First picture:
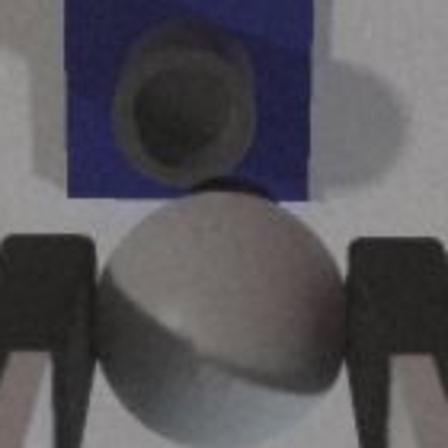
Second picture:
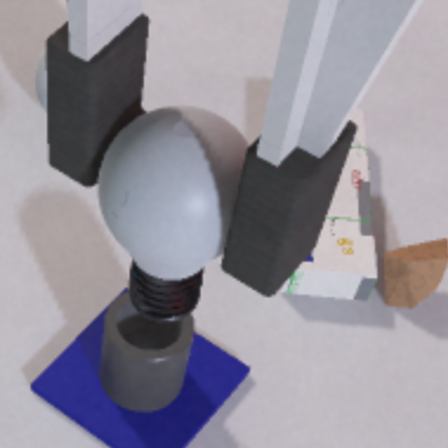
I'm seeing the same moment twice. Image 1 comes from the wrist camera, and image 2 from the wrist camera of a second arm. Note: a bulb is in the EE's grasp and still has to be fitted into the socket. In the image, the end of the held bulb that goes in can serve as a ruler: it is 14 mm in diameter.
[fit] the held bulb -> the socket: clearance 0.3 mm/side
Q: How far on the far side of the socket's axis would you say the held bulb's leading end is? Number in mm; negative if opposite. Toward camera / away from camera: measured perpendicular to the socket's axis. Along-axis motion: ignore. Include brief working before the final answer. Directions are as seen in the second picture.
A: The second picture: leading end at [163, 295], socket at [149, 322]
The first picture: leading end at [227, 225], socket at [183, 118]
Let g be the gap along the axis, d the offset away from the second picture's camera, and s the offset to the right in the second picture
s ≈ 1.8 mm
In the second picture it looks 5.7 mm out along the axis: 0.58 g + 0.81 d - 0.01 s = 5.7
In the first picture it looks 12.5 mm out along the axis: 0.25 g - 0.79 d - 0.56 s = 12.5
Solving: g = 23.4 mm, d = -9.7 mm
Answer: -9.7
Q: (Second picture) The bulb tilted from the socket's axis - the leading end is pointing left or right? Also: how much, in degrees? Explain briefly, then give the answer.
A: Leading end at [163, 295]
30 mm back along its center line: [177, 189]
If it were straight, that would be at [182, 189]
The difference has a component of 4.3 px left
At about 5.94 px/mm, that's 4.3 / 5.94 = 0.7 mm
Its back end leans asin(0.7 / 30) = 1° that way, so its leading end points right
Answer: Right, 1 deg
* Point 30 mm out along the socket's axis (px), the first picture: [175, 180]
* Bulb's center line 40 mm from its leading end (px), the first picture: [218, 358]
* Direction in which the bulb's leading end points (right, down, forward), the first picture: [0.05, -0.31, 0.95]
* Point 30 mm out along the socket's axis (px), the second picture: [164, 234]
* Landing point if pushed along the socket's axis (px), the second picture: [152, 360]
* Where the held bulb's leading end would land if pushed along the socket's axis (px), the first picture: [228, 172]
